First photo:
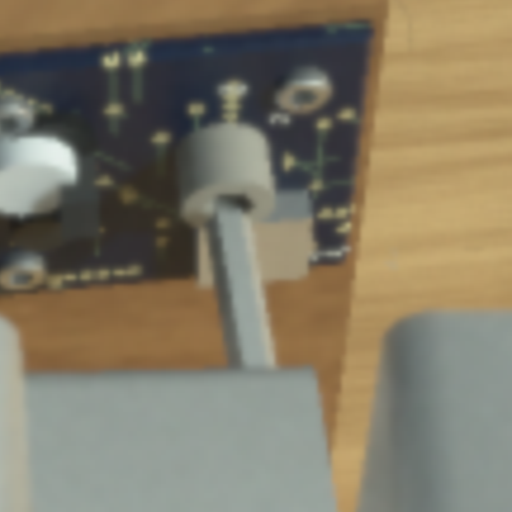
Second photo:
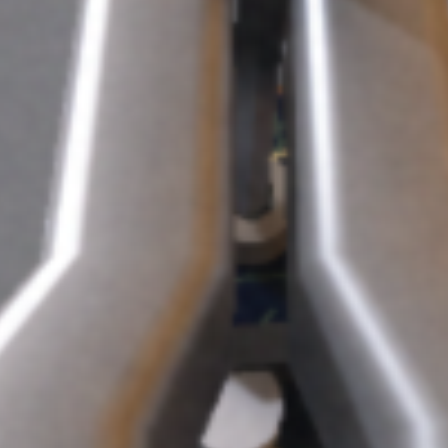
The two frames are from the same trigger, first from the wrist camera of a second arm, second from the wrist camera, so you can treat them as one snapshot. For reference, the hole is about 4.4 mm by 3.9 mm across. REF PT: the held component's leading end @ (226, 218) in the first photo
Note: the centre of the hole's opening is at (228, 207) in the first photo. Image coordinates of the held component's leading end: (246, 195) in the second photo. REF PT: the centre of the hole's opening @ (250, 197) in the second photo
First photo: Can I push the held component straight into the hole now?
No. Twist the held component 4.6 deg counterclockwise, as seen from its rear end. Then push it straight in.
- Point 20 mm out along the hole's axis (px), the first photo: (260, 428)
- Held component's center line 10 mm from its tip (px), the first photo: (245, 327)
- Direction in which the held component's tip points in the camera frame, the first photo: [-0.13, -0.85, 0.51]
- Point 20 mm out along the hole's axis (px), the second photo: (254, 93)
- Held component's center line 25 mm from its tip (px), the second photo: (257, 50)
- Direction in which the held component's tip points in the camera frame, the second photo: [-0.02, 0.58, 0.81]
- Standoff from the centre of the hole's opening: 1.3 mm
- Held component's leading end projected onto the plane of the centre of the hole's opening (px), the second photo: (246, 201)
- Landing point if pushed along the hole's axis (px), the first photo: (224, 205)
